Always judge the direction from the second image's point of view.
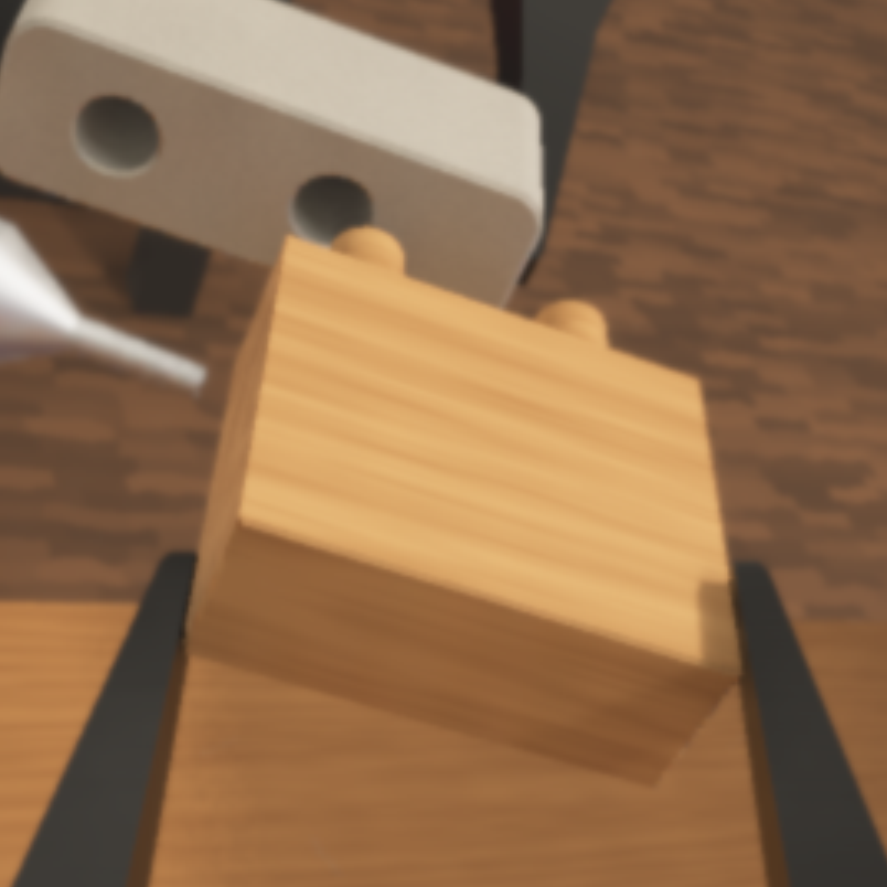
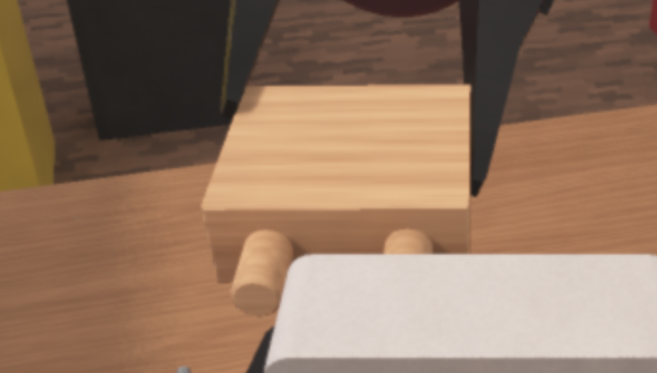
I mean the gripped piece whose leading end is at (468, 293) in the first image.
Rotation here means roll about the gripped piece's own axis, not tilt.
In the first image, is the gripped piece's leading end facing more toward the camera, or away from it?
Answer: Away
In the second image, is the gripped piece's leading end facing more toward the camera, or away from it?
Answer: Toward
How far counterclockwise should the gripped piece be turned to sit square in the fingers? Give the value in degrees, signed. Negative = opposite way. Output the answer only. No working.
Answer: -22
